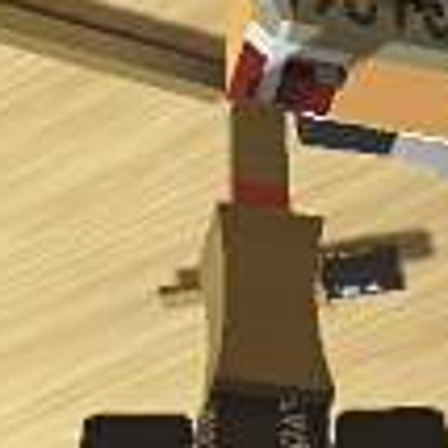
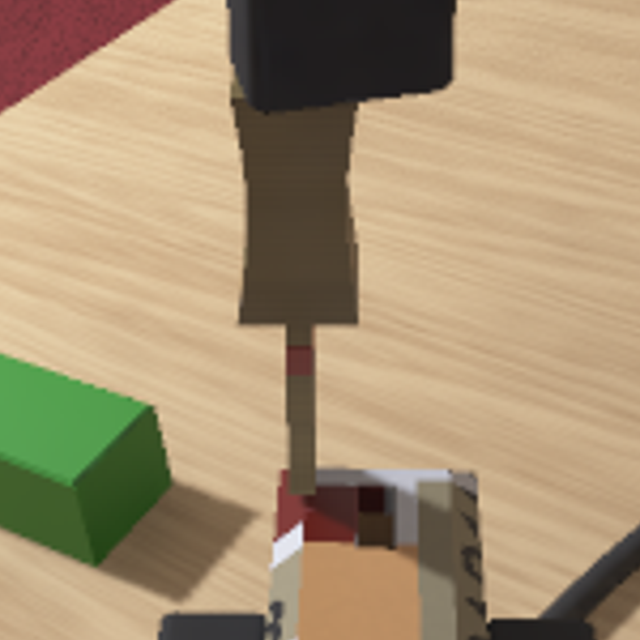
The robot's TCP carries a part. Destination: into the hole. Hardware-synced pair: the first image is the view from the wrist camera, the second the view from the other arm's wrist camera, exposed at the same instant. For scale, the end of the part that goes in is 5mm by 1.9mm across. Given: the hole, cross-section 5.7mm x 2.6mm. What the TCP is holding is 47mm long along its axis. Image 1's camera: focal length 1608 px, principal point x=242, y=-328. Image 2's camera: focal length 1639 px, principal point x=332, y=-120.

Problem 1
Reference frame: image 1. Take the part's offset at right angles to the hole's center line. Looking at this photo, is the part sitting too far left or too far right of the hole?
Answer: It's sitting too far left.

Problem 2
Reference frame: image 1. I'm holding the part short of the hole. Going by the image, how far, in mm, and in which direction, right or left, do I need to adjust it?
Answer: 5.4 mm, right

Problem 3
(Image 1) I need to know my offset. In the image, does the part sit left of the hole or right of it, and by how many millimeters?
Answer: Left of it, 5.4 mm

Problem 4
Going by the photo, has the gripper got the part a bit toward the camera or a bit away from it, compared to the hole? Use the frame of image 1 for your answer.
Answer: A bit away from the camera, 3.8 mm.
